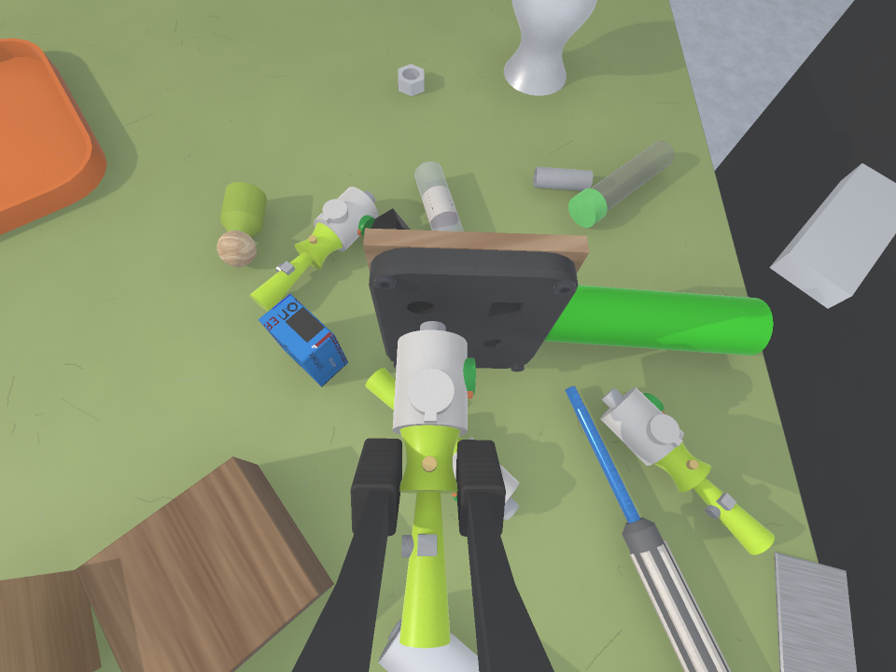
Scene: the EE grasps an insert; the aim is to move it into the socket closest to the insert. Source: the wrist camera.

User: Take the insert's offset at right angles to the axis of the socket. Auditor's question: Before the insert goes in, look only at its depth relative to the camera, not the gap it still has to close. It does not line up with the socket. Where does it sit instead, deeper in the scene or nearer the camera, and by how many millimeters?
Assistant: Nearer the camera, 2.4 mm
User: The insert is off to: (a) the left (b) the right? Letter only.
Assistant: b
